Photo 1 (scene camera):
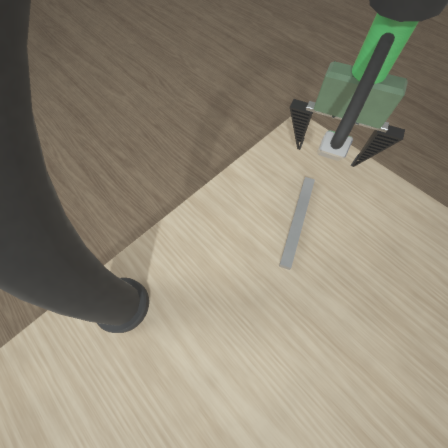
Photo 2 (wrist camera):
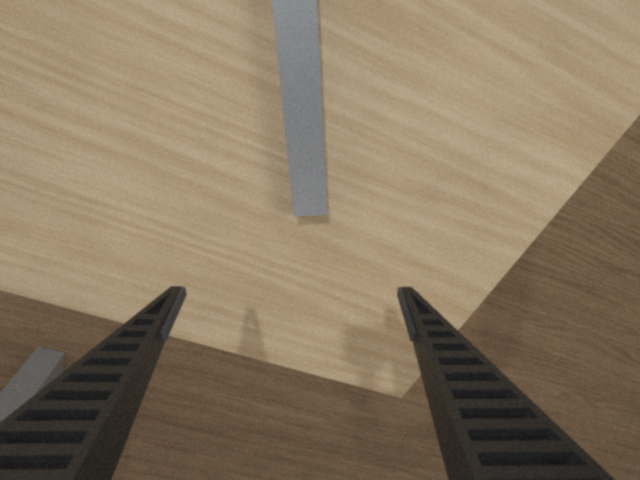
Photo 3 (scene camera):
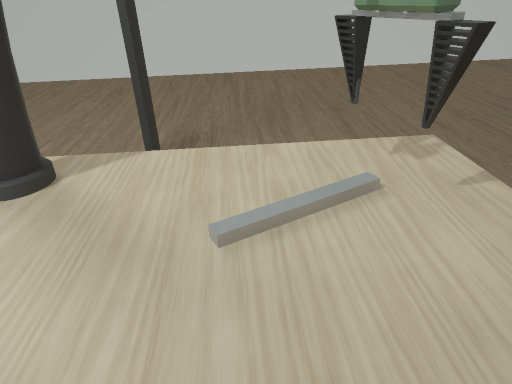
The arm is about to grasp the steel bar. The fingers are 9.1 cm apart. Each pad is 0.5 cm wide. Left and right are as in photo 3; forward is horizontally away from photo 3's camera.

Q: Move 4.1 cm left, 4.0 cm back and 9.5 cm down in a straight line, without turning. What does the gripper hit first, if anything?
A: The table
